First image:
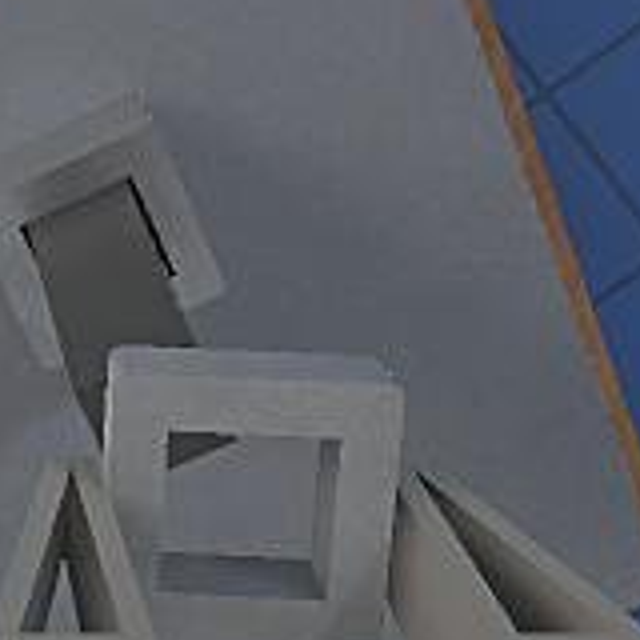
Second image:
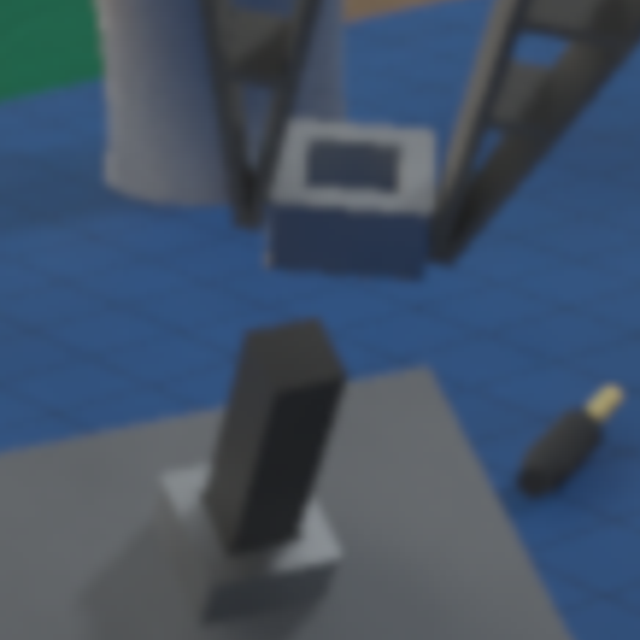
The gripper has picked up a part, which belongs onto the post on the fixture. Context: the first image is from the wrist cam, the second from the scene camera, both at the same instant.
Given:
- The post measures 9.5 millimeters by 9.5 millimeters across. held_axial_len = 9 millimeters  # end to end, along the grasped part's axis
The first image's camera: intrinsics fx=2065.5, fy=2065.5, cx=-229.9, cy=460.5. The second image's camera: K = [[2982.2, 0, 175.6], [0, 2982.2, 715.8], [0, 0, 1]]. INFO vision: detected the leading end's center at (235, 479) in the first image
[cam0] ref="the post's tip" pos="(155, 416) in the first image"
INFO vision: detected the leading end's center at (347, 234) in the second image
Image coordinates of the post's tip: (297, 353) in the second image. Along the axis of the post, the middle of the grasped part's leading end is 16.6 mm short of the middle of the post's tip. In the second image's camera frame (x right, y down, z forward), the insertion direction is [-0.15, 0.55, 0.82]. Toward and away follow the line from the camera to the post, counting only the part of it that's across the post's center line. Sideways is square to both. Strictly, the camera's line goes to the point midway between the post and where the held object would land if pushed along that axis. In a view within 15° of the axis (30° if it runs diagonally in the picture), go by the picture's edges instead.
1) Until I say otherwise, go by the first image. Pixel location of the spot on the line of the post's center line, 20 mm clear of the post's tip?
(204, 556)
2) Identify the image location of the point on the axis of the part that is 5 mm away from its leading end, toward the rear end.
(242, 499)
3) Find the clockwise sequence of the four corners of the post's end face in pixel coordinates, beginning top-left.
(73, 392), (191, 340), (237, 441), (120, 490)
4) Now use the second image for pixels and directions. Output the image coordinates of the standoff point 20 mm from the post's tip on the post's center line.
(330, 236)
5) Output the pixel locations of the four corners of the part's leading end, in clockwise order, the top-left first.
(272, 187), (426, 199), (424, 284), (264, 271)
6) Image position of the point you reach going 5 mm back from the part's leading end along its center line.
(350, 196)
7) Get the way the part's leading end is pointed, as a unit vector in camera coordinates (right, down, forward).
[-0.04, 0.75, 0.66]
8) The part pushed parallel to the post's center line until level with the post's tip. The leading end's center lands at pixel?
(319, 331)
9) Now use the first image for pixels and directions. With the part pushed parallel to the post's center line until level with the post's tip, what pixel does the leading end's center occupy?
(191, 369)
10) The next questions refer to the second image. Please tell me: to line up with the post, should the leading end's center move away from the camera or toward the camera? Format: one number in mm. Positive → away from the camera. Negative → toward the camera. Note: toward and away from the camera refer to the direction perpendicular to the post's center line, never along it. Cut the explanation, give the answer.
-4.3
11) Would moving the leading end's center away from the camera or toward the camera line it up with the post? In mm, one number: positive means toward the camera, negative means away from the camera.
4.3
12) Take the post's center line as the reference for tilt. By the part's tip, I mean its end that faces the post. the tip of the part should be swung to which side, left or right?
left
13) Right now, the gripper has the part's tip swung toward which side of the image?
Right
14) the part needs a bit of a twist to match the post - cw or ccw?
ccw
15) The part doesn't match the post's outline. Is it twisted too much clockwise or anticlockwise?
clockwise
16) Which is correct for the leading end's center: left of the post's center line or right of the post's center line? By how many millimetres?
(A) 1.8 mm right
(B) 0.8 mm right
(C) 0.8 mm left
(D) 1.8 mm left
A
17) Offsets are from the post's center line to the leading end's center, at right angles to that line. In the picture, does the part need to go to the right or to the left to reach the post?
It needs to go to the left.
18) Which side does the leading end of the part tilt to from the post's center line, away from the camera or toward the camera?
Toward
